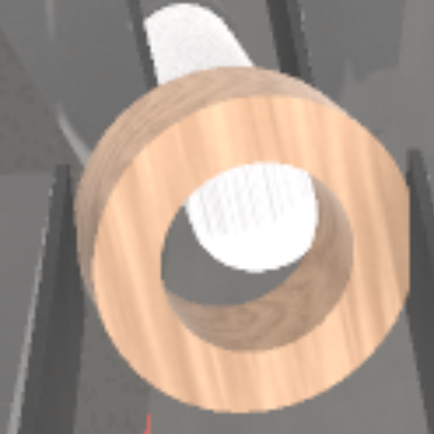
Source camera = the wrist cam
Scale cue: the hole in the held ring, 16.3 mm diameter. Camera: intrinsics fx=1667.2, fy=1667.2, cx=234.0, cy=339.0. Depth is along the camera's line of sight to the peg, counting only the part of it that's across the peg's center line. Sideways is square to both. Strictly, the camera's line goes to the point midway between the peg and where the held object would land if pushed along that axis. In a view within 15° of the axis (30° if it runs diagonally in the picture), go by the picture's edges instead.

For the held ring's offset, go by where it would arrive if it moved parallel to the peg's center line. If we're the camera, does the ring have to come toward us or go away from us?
away from us
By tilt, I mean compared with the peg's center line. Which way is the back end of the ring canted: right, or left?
It's canted right.
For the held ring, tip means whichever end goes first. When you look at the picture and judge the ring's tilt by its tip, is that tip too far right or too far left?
The tip is too far left.
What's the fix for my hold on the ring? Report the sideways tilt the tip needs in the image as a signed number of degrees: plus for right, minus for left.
5°
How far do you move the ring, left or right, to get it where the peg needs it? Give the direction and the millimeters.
3.3 mm right
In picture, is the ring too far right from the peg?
No
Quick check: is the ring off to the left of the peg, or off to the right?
It's off to the left.
